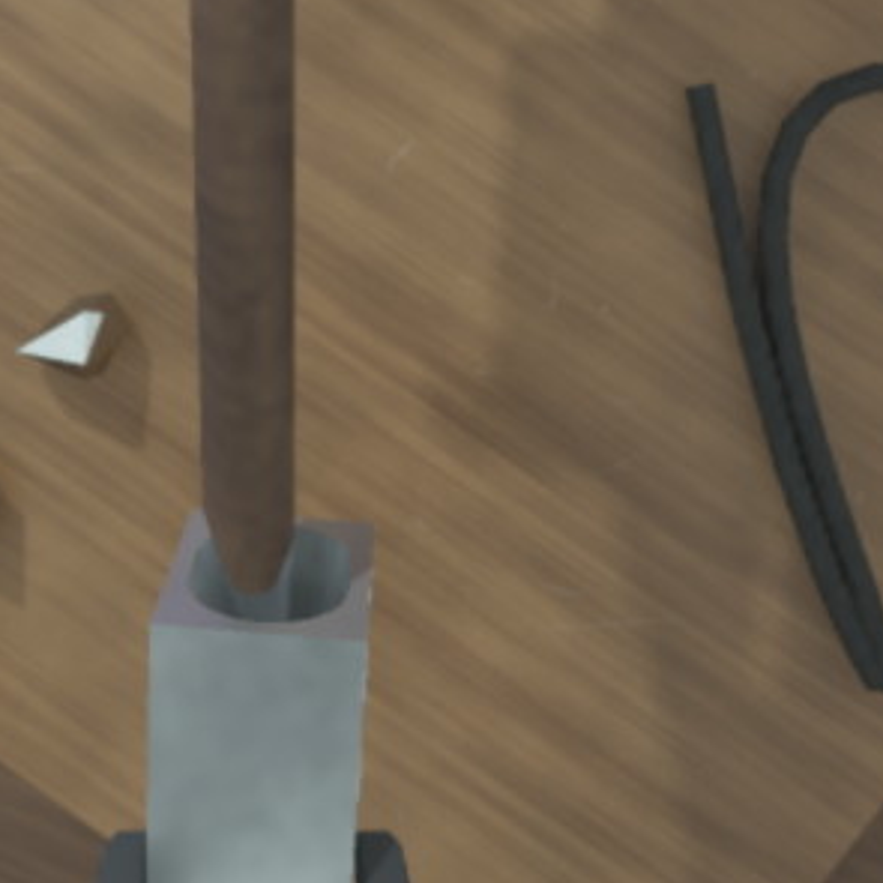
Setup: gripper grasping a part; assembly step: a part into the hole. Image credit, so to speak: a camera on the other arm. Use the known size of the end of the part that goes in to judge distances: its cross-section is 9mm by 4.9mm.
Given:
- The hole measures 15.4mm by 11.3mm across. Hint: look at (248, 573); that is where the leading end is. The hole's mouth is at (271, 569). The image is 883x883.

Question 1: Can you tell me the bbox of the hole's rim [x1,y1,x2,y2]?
[187, 523, 351, 622]

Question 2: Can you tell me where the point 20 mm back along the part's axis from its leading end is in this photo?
(244, 295)

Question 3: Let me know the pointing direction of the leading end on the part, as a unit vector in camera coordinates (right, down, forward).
[0.01, 0.94, 0.35]

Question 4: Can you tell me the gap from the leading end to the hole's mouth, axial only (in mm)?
2.2

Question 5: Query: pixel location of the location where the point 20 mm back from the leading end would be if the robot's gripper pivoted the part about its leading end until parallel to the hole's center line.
(258, 288)

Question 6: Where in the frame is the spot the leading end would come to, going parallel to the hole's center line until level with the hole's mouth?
(247, 602)

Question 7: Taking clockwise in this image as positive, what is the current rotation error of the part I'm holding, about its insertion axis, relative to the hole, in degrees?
-24°

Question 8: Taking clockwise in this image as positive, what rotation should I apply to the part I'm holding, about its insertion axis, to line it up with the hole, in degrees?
+24°

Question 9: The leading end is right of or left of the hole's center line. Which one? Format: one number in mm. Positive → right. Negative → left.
-1.6

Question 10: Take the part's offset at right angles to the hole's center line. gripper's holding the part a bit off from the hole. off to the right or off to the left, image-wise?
to the left

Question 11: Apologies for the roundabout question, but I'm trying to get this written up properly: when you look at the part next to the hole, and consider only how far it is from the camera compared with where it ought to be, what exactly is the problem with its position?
It's too close to the camera

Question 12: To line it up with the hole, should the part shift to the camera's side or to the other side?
the other side

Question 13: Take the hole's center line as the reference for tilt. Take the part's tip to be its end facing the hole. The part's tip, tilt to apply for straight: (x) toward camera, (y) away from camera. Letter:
x

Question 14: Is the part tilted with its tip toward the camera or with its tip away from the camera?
It's tilted 4° with its tip away from the camera.

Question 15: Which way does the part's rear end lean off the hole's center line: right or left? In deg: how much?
2° left

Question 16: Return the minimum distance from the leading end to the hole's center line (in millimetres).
5.2
